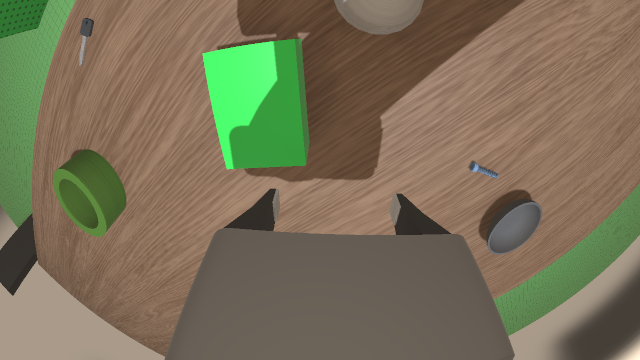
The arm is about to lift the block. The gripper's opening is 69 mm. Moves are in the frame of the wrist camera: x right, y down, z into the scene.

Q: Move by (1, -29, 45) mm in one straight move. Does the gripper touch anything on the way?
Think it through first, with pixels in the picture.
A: Path of the gripper's tip: (336, 200) to (334, 158)
Height above the table: 76 mm to 22 mm
After 36 mm, a finger hits the block at (285, 166).
Answer: Yes
